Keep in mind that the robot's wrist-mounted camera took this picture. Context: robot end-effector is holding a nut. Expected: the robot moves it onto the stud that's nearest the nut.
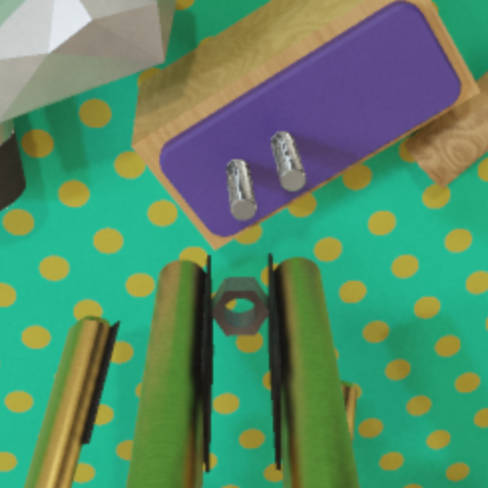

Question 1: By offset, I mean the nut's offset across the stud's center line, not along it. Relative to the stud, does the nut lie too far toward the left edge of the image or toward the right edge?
It lies too far toward the left edge.
